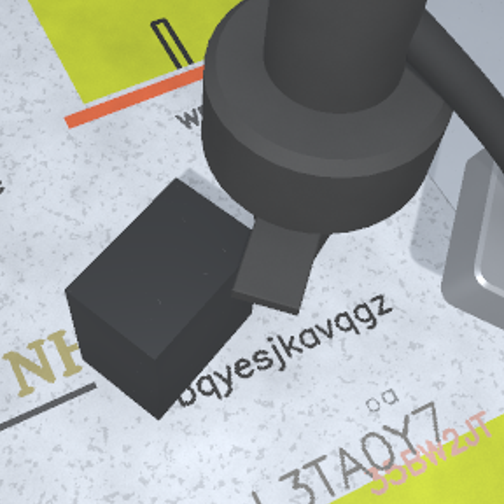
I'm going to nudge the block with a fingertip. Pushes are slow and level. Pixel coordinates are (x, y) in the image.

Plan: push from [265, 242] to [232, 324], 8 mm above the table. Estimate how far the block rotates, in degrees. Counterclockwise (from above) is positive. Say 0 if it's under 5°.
-30
